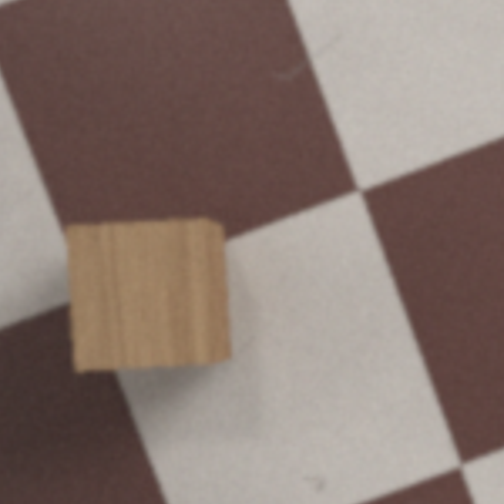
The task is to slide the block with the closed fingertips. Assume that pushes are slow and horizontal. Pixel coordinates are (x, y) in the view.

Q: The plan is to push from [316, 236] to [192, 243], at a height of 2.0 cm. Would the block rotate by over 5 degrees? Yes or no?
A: Yes

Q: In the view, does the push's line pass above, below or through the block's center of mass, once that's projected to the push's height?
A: Above it

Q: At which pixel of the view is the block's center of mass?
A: [152, 296]

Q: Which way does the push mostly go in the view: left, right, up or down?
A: left
